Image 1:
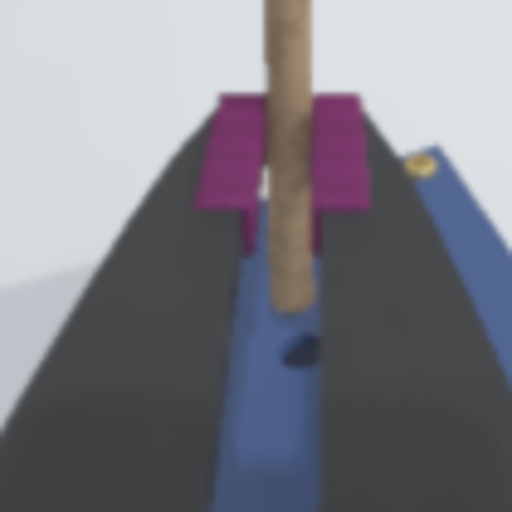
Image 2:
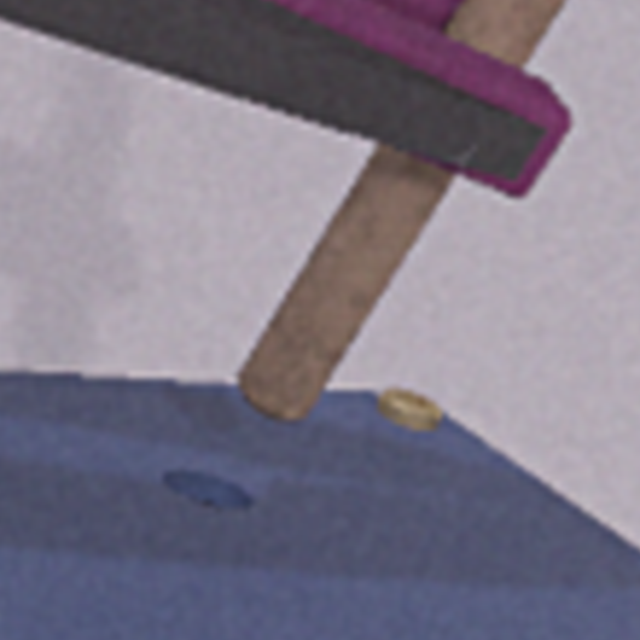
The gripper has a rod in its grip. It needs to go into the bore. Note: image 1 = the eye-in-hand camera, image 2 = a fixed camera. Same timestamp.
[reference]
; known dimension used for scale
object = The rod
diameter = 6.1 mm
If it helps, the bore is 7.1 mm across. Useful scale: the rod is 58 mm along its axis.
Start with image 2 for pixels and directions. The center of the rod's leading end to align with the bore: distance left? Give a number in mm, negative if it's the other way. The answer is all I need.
2.2
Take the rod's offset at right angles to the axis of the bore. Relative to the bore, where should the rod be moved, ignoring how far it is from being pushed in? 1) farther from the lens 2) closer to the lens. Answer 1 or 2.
2
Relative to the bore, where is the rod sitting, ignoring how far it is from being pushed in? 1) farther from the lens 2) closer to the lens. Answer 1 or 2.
1
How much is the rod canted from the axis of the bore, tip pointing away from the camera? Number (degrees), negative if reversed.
4
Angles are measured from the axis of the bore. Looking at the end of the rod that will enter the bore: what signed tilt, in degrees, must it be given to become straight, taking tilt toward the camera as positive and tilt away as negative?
4°
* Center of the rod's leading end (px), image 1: (292, 305)
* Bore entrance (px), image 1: (302, 351)
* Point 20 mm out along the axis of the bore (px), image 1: (276, 251)
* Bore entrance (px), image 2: (208, 489)
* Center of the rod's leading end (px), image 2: (265, 406)
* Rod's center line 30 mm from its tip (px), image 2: (477, 62)
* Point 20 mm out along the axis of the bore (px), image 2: (286, 239)
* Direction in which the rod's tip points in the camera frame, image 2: [-0.46, 0.76, 0.46]
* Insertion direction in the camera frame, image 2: [-0.26, 0.88, 0.40]
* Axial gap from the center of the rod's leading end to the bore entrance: 7.2 mm
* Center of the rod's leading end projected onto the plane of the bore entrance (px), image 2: (237, 493)
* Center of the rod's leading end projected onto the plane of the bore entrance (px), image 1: (300, 339)
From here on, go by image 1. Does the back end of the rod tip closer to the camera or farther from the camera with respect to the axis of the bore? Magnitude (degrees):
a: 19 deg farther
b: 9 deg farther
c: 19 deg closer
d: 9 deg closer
b
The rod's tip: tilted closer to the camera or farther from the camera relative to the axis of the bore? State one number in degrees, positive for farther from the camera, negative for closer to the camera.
-9
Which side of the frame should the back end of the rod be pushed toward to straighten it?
Left
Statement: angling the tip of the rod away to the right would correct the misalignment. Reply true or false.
true
